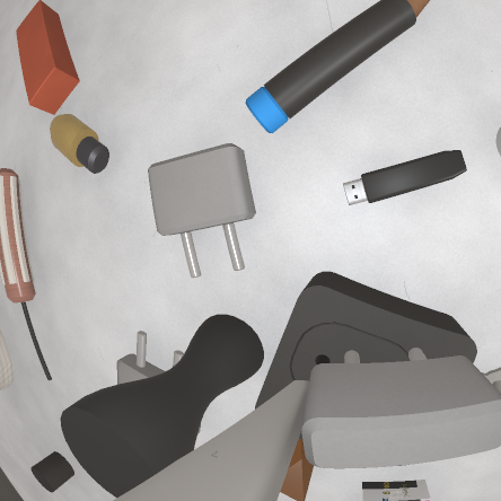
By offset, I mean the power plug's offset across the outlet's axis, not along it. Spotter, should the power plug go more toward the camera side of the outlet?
No
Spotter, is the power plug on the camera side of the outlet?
Yes
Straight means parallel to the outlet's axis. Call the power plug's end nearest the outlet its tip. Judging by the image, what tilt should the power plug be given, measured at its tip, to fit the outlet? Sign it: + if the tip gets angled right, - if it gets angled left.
3.9°
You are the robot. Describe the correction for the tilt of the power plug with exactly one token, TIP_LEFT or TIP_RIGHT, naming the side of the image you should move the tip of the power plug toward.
TIP_RIGHT
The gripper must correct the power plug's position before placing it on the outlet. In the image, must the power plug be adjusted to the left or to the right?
To the left
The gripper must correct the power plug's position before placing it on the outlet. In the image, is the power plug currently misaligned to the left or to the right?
To the right
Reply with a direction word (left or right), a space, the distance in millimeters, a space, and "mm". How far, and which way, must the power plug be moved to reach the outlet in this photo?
left 10 mm
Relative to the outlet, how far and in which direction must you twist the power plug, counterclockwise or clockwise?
Twist it 22.3° clockwise.
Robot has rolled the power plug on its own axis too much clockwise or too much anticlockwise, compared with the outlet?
anticlockwise
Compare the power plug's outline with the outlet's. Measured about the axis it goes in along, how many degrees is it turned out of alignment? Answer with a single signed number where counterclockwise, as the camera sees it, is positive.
+22.3 degrees
